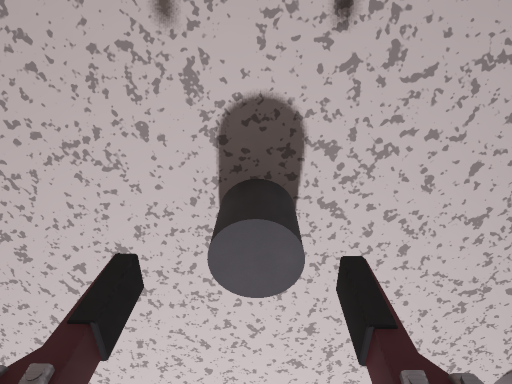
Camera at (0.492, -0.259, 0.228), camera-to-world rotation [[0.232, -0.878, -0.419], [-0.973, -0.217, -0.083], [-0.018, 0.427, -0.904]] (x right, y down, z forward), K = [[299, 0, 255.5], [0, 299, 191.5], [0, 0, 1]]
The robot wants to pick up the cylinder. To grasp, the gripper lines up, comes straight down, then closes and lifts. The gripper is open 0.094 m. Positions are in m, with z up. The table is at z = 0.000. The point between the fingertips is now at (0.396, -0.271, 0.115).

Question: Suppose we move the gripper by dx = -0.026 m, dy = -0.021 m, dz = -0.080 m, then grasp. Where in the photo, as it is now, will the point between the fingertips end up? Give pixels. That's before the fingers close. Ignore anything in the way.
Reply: (265, 234)

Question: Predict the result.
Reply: It's held firmly, and lifts cleanly.

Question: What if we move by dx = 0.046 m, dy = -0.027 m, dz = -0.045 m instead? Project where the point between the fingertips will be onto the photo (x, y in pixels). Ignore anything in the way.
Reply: (308, 165)

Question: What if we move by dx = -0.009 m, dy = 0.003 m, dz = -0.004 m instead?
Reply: (230, 280)
